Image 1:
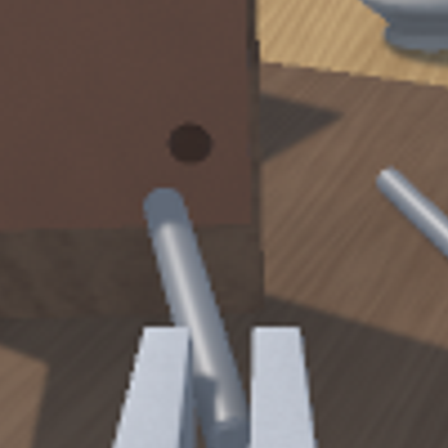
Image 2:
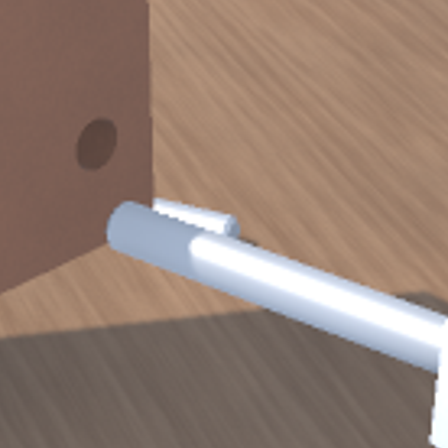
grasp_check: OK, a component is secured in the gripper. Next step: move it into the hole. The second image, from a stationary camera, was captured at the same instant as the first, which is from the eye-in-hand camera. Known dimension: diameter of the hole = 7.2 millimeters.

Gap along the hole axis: 8.5 mm
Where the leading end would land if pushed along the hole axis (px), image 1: (165, 180)
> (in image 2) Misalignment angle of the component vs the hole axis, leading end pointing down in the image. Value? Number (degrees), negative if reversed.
5
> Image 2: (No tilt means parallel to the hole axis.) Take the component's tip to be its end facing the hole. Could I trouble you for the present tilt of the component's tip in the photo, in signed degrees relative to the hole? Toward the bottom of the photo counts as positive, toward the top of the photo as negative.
+5°
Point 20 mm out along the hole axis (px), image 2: (206, 196)
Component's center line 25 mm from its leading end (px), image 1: (185, 281)
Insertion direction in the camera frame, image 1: [-0.03, -0.51, 0.86]
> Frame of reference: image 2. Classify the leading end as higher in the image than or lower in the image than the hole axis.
Lower
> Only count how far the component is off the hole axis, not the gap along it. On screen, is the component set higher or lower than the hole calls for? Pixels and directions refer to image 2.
lower
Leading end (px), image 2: (117, 223)
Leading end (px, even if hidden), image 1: (163, 203)
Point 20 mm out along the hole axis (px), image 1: (186, 197)
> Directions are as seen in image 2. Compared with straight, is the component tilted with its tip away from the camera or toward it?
It's tilted with its tip toward the camera.
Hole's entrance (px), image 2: (96, 144)
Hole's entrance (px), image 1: (190, 143)
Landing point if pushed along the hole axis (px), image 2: (72, 200)
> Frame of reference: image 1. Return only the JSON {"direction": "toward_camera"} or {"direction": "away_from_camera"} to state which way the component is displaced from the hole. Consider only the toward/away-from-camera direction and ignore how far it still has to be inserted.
{"direction": "away_from_camera"}
